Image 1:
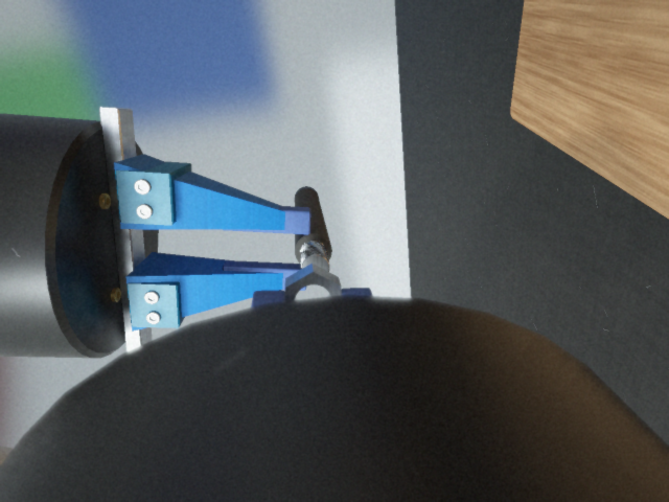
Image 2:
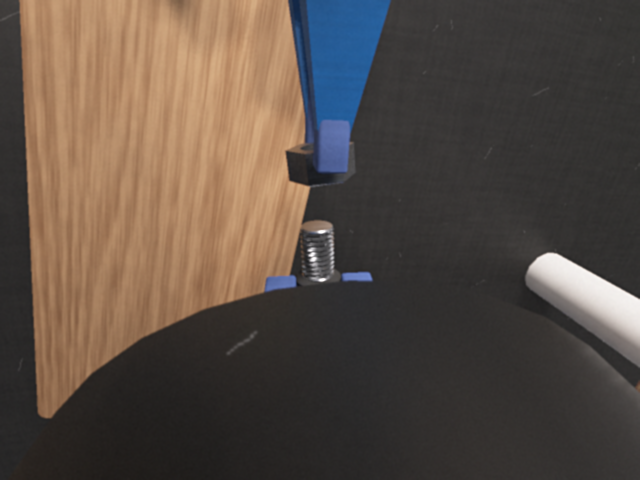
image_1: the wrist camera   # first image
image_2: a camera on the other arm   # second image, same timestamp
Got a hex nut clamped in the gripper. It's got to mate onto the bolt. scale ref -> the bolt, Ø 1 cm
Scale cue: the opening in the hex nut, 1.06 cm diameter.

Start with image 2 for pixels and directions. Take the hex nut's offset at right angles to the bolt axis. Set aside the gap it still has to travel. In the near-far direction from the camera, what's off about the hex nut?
It's too near the camera.
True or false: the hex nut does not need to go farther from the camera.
False
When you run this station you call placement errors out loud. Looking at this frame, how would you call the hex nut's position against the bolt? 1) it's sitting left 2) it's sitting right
2
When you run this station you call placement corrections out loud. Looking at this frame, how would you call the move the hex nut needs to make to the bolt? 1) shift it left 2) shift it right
1
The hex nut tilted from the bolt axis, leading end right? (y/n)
Yes
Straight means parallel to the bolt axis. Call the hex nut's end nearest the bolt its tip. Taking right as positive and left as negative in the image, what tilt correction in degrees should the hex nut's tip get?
-4.4°
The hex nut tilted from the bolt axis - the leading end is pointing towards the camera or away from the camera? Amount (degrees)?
0.6° away
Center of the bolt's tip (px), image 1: (315, 268)
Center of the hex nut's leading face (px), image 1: (312, 291)
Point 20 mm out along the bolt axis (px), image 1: (319, 293)
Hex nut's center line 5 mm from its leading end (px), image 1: (312, 297)
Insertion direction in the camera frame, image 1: [-0.10, -0.34, 0.94]
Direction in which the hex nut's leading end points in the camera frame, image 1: [-0.09, -0.26, 0.96]
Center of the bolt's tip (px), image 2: (316, 225)
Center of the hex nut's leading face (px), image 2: (322, 177)
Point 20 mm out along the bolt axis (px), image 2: (315, 157)
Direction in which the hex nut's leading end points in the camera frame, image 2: [0.09, 0.91, 0.40]
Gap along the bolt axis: 14.7 mm
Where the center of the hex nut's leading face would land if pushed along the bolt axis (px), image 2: (323, 227)
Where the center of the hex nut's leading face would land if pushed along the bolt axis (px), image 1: (310, 273)
